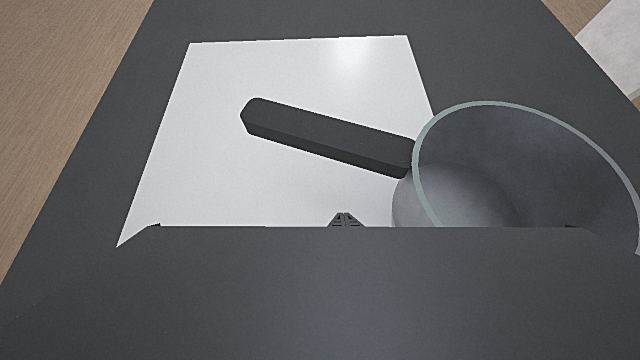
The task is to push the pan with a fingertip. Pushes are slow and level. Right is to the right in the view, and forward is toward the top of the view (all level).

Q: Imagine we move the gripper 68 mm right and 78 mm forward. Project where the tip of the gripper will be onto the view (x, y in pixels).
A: (437, 108)

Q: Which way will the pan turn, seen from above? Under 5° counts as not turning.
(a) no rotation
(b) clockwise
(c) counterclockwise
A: b

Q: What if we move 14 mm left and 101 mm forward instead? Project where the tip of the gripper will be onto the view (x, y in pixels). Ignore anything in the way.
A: (317, 85)

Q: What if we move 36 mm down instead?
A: (338, 235)
